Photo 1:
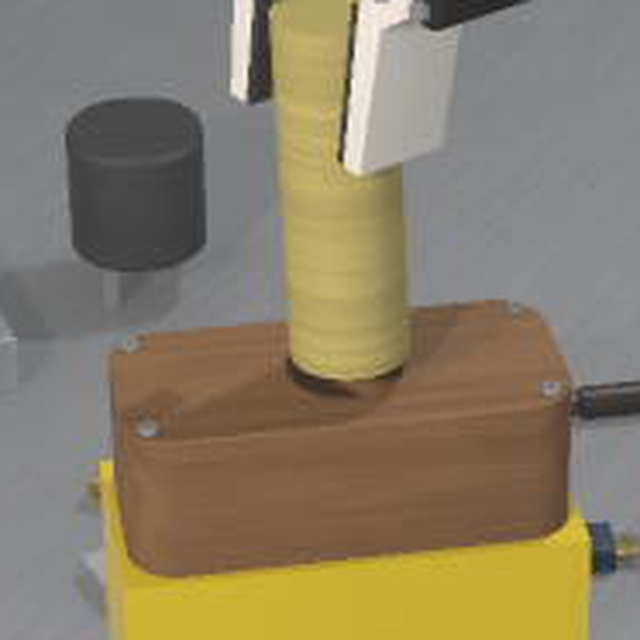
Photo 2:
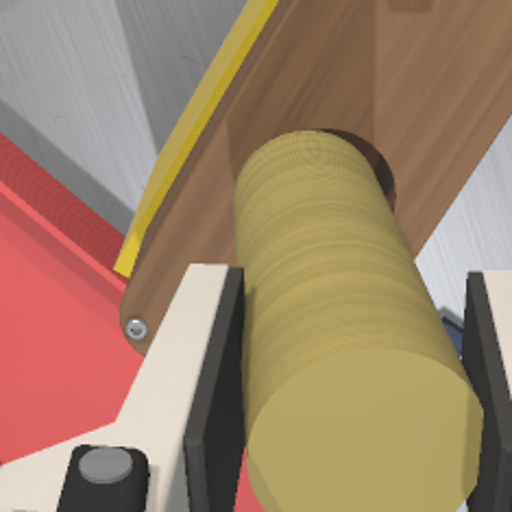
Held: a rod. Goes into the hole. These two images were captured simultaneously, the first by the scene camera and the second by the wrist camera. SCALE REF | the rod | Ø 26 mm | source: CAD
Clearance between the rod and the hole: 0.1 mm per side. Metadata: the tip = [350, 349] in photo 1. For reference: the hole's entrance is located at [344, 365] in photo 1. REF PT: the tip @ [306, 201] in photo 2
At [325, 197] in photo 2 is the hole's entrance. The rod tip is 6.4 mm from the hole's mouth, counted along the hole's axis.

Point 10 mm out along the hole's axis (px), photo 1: [344, 325]
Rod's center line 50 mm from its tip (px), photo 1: [339, 139]
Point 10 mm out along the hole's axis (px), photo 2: [327, 216]
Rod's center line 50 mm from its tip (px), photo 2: [337, 329]
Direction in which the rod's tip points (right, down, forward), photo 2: [-0.14, -0.33, 0.93]
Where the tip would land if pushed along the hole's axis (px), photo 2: [305, 189]
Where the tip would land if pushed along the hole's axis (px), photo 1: [350, 374]
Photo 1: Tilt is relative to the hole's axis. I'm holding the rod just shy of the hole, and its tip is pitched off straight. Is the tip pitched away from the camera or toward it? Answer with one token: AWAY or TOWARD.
TOWARD
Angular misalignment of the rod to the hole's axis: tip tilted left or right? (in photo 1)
Right
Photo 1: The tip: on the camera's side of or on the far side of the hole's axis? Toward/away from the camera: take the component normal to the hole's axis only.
Camera's side
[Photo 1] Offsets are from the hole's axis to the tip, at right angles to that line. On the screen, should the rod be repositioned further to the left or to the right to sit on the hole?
It should be repositioned further to the left.
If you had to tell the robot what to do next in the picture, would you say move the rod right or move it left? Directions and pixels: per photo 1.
I'd say move it left.
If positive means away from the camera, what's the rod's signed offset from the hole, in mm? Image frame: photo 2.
-1.9 mm
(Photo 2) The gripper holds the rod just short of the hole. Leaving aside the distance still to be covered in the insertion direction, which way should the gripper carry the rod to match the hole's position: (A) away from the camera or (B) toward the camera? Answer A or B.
A
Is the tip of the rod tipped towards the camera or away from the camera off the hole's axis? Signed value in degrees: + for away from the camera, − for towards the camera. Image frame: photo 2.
-0.5
